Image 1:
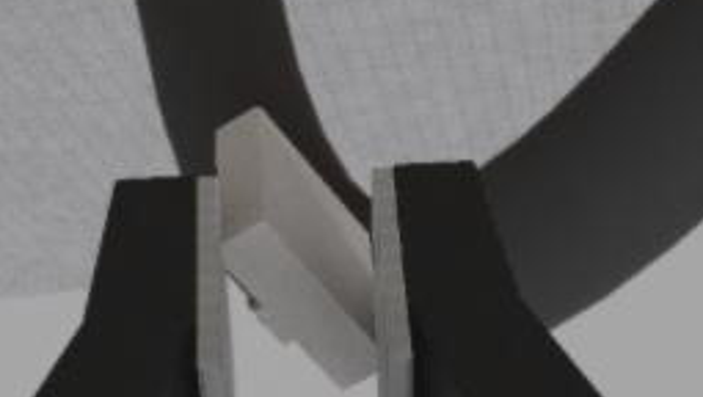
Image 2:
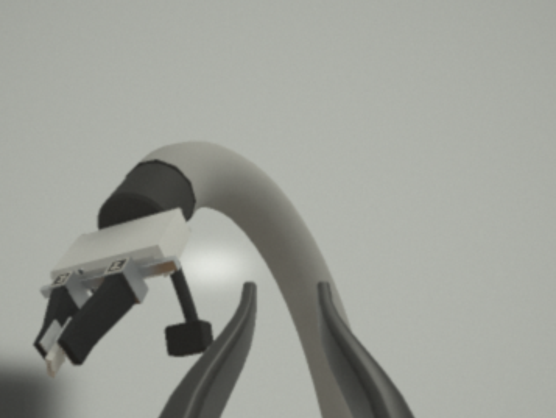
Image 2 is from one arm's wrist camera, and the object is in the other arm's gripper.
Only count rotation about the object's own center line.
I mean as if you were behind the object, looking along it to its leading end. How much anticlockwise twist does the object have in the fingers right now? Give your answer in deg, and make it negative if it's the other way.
32
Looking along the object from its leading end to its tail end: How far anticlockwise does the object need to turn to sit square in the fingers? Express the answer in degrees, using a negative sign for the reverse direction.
32
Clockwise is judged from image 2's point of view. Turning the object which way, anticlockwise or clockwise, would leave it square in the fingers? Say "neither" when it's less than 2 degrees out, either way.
Anticlockwise
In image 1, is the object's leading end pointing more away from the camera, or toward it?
Away
